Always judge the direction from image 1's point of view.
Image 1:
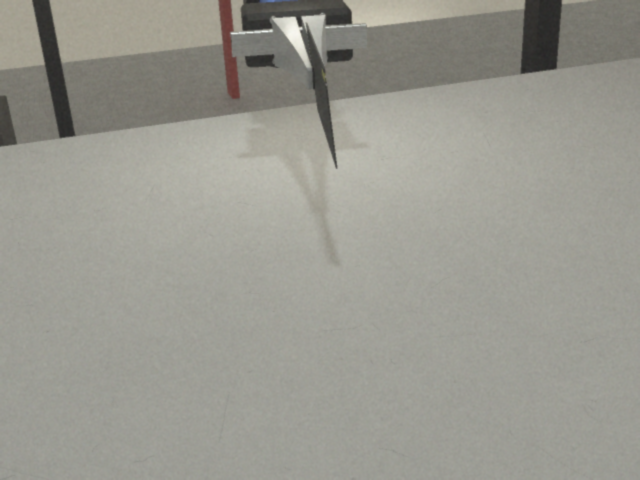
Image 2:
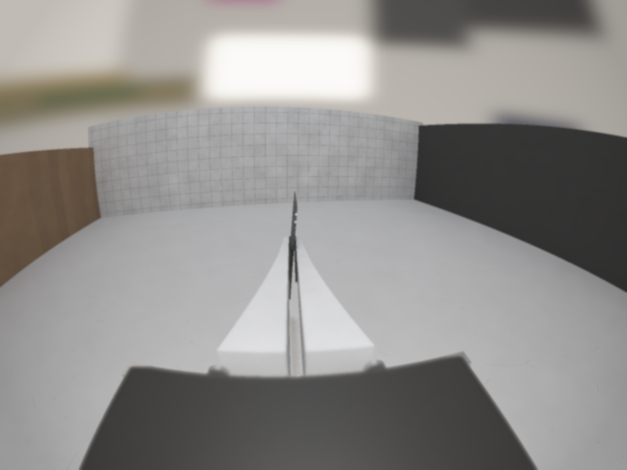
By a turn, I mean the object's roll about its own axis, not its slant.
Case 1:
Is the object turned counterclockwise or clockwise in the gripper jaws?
Counterclockwise
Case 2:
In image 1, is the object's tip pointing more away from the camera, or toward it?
Toward
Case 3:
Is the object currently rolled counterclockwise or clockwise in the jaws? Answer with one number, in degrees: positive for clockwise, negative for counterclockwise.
-5
